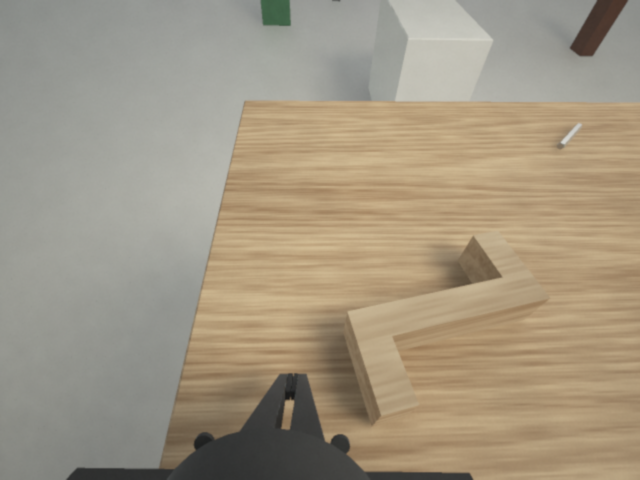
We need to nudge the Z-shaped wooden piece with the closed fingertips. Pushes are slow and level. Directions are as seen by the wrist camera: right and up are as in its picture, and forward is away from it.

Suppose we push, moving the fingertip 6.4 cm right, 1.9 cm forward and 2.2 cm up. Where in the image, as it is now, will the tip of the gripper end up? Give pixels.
(411, 322)

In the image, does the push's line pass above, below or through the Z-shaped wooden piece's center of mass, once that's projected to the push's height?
Through it

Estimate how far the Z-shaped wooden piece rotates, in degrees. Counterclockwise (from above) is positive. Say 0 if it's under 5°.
0

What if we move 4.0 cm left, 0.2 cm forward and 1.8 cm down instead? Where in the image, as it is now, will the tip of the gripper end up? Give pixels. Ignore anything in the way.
(212, 411)

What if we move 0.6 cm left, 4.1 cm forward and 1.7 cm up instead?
(289, 321)
